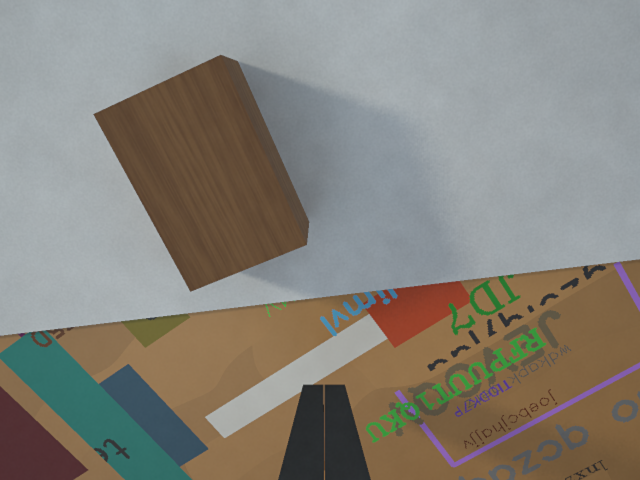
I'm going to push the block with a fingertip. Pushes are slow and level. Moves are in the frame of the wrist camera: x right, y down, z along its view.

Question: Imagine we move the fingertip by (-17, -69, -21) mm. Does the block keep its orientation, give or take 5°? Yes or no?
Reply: No

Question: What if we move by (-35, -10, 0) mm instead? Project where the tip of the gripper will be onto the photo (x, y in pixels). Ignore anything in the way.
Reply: (217, 369)
